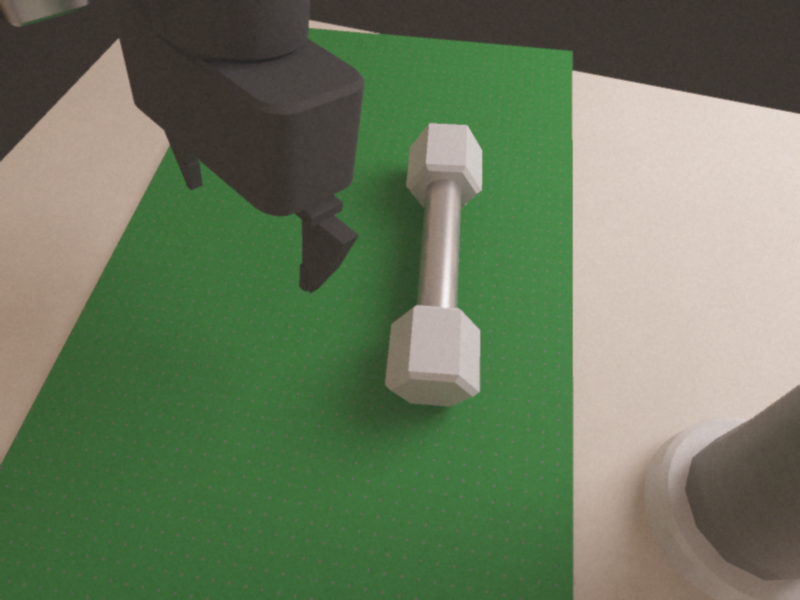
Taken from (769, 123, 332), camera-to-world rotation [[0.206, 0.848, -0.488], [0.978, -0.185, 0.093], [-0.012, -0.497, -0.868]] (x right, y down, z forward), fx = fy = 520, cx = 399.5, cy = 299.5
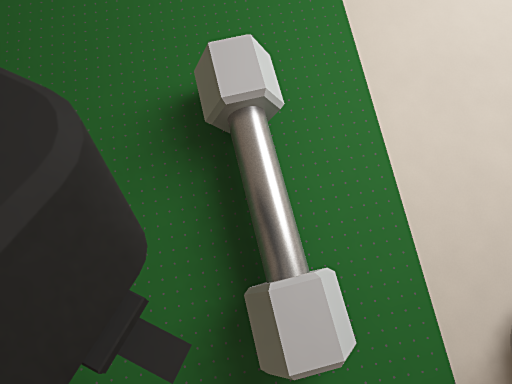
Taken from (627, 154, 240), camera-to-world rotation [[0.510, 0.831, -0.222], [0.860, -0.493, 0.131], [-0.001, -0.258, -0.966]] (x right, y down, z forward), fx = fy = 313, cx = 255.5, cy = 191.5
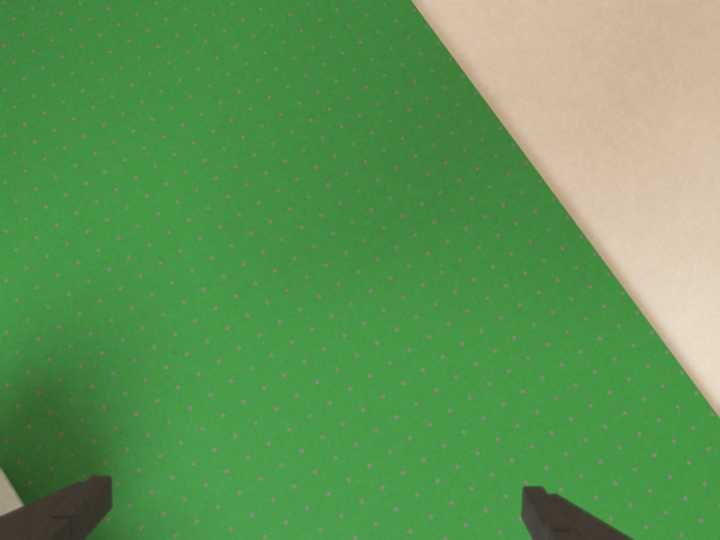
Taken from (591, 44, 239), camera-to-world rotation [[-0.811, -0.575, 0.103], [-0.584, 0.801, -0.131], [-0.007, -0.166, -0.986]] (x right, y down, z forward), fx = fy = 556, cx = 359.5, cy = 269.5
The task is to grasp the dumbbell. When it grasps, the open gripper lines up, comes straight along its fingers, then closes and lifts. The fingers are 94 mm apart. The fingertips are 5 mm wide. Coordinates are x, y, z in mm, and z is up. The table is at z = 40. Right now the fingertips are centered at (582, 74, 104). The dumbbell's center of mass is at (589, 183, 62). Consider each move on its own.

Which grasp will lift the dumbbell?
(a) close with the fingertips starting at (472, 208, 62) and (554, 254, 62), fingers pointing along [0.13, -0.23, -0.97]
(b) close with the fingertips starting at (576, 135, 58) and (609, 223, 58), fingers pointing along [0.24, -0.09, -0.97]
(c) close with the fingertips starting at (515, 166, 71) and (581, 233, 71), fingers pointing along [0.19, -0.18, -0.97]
(b)

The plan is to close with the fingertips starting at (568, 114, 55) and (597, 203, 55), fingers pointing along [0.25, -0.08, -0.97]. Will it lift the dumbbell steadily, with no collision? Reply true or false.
true

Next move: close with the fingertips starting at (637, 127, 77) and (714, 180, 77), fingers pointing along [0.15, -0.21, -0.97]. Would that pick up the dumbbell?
No

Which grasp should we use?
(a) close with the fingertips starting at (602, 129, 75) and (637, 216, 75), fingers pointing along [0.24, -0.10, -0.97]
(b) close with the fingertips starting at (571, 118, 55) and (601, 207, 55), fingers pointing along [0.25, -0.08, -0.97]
(b)

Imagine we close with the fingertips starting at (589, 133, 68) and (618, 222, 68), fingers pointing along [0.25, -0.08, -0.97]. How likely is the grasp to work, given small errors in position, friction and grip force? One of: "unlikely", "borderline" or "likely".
borderline

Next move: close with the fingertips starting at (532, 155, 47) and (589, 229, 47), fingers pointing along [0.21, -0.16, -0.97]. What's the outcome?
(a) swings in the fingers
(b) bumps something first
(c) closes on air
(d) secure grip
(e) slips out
a

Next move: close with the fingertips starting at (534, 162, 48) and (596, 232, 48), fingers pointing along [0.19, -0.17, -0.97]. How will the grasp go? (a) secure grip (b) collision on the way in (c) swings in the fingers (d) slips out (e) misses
c

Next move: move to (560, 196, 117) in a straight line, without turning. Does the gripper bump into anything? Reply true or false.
false
